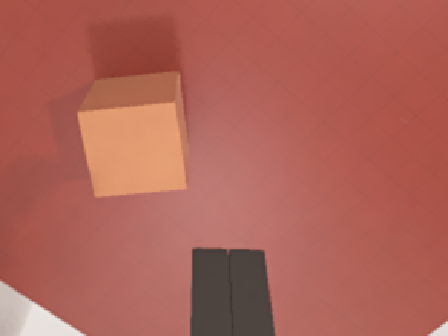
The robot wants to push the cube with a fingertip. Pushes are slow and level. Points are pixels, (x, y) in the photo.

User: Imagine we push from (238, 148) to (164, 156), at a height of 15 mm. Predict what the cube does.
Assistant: It slides, and turns clockwise by about 35° (seen from above).
